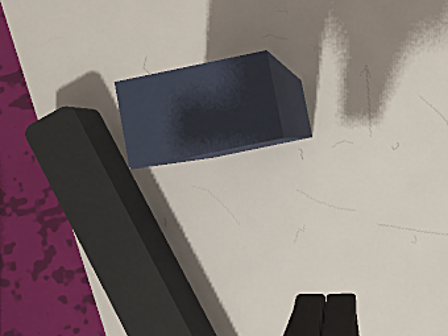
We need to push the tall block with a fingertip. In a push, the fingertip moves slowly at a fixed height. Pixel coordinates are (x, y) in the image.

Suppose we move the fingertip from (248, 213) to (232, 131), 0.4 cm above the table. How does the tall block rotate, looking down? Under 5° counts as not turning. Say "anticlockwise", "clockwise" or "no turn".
clockwise
